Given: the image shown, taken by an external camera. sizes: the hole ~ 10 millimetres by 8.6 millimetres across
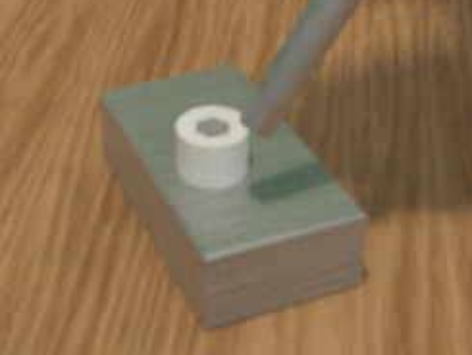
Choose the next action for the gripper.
Swing the held component's tail end 28.6° left and 7.1° to the near side, pivoting on its tip. Shift the held component 10.3 mm left and 16.7 mm to the far side. Then slide it straight in.
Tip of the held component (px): [254, 127]
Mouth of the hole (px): [212, 126]
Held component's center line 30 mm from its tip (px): [319, 25]
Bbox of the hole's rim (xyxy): [194, 116, 230, 136]
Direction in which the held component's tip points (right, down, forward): [-0.49, 0.82, 0.31]
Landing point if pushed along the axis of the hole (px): [253, 166]
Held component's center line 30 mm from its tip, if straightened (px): [257, 16]
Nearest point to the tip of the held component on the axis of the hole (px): [213, 88]
